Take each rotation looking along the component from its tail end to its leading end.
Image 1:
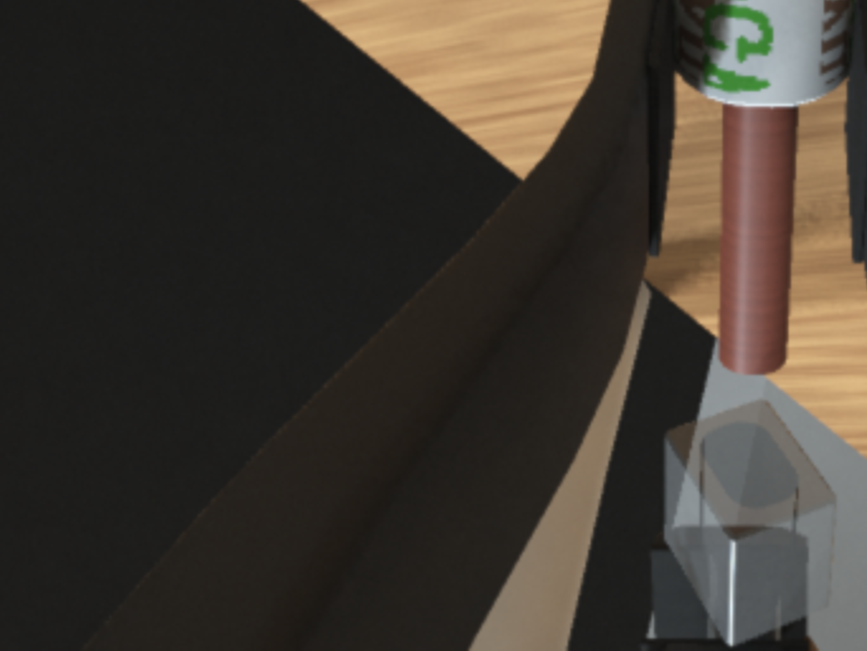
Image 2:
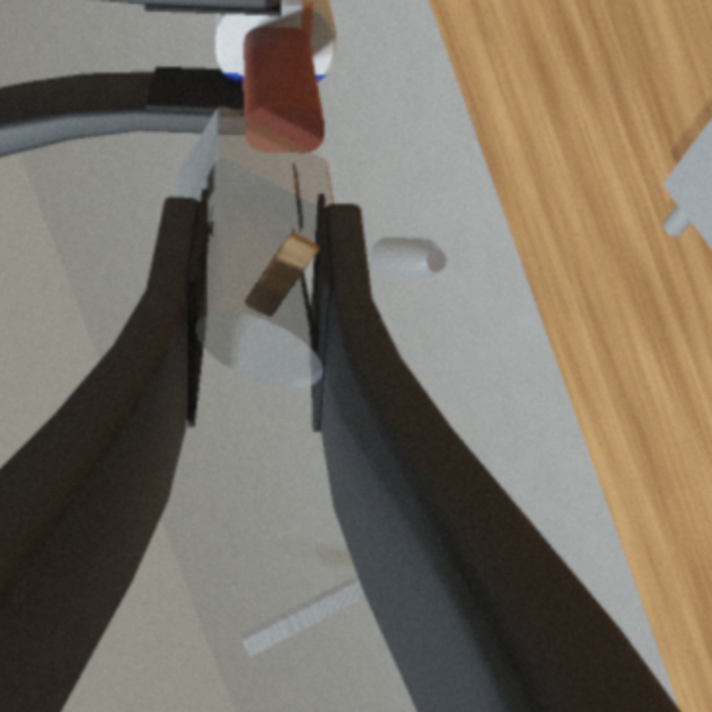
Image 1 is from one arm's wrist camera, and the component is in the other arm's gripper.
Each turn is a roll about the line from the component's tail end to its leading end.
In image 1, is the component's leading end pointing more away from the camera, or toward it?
toward
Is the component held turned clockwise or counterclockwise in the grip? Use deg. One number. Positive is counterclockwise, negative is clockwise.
-28.2
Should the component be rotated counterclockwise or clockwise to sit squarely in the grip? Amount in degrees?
28.2° counterclockwise
